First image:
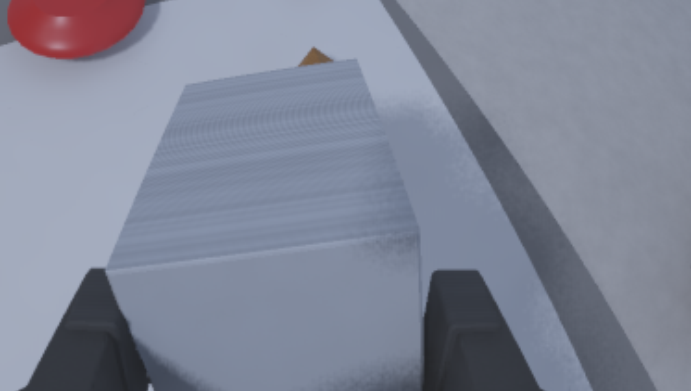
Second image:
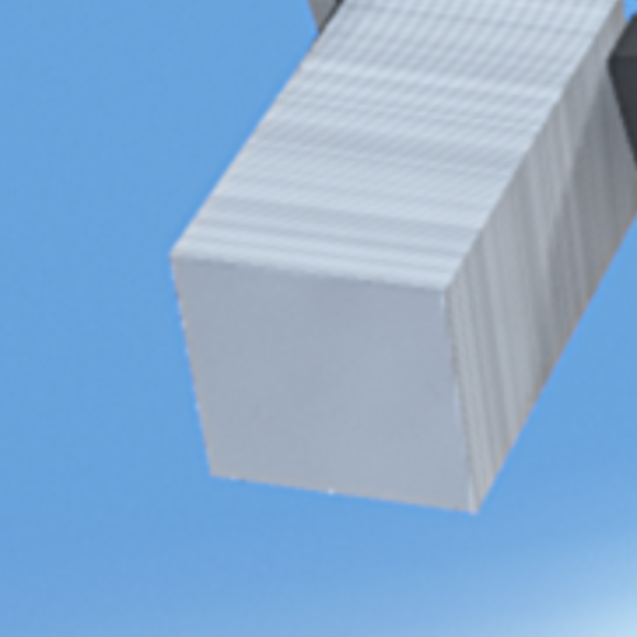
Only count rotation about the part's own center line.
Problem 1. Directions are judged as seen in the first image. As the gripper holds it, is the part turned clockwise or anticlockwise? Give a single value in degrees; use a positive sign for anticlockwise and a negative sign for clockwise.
9
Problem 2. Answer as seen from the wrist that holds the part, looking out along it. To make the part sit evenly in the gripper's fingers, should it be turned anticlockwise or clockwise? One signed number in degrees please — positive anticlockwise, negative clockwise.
-9
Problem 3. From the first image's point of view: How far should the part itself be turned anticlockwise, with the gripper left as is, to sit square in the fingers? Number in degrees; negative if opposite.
-9
